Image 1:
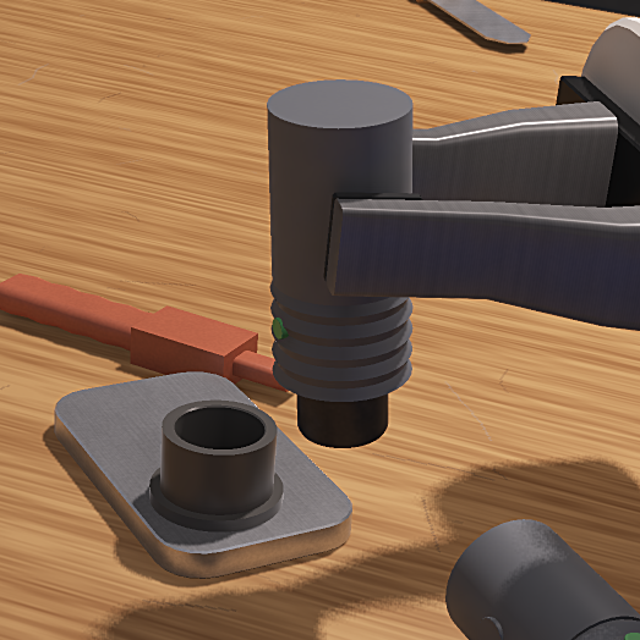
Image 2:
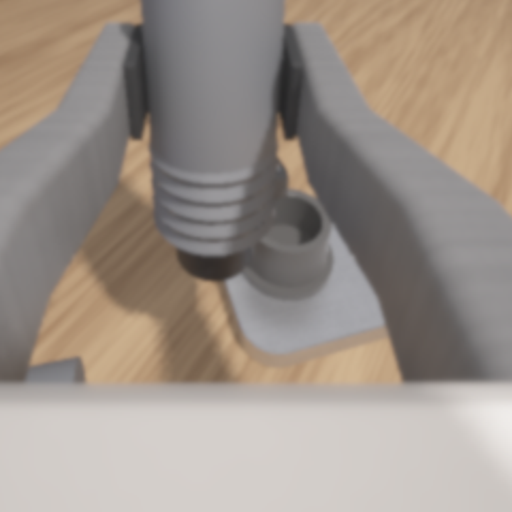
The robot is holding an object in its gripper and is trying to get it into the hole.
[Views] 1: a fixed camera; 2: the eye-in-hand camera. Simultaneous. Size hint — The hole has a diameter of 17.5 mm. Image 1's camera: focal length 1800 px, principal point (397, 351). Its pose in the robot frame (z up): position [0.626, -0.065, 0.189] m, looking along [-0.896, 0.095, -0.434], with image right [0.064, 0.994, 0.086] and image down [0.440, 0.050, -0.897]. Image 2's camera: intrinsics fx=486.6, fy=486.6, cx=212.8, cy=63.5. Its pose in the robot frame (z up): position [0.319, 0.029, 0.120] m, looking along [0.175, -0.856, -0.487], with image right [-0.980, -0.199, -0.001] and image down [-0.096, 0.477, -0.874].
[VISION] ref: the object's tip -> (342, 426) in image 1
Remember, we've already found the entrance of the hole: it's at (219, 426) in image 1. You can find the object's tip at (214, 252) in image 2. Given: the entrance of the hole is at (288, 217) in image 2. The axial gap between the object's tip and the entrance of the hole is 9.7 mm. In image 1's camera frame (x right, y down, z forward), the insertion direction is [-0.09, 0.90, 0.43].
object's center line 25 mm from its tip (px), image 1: (341, 304)
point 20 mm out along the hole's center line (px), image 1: (224, 333)
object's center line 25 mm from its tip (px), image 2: (213, 158)
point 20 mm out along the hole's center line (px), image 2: (294, 158)
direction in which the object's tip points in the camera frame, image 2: [0.01, 0.91, 0.41]
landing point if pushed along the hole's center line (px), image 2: (214, 281)
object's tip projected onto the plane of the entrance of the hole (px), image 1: (339, 471)
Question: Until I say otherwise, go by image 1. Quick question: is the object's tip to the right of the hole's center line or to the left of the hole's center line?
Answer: right
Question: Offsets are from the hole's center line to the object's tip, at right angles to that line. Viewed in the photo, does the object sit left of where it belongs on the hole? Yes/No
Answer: No
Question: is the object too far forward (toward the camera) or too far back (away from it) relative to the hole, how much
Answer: too far forward, 14.7 mm
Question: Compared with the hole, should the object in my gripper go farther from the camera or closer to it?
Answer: It should go farther from the camera.
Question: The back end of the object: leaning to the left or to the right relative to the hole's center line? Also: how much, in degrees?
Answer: 5° left
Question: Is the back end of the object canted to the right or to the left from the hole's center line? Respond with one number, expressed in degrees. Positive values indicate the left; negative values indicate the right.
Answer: 5
